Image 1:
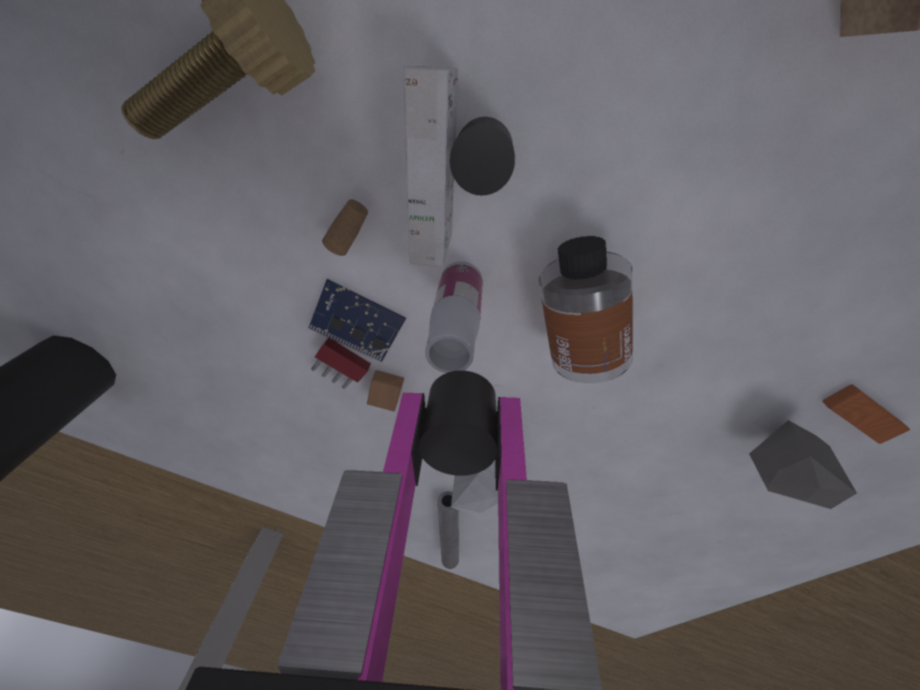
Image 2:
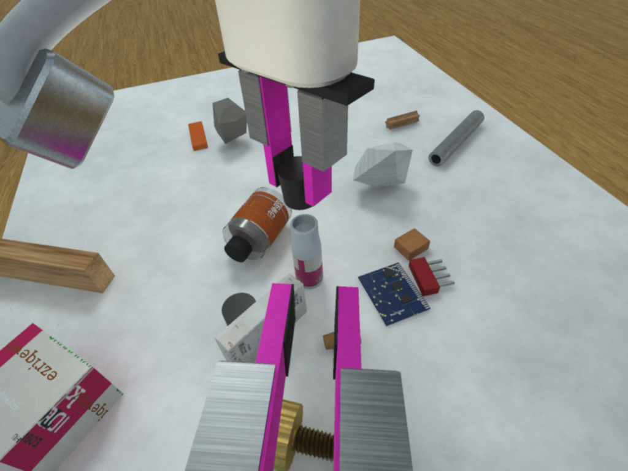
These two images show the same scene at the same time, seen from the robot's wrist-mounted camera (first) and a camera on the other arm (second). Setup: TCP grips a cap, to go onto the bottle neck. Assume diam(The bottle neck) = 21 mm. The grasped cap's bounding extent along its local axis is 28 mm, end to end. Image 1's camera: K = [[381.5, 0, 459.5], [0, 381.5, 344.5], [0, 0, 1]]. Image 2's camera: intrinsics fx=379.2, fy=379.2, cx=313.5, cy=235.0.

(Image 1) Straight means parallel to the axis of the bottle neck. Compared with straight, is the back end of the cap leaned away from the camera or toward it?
Toward the camera
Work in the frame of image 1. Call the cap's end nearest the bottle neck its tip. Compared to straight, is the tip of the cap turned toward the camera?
No
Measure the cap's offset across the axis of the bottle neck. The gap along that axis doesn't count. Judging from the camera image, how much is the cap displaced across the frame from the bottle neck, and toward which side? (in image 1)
7.8 mm toward the right
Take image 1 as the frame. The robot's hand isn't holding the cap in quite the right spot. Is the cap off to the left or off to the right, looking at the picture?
It's off to the right.
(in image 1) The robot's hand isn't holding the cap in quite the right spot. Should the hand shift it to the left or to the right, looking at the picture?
It should shift it to the left.
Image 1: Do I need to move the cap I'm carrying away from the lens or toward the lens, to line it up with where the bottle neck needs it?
I need to move it toward the lens.
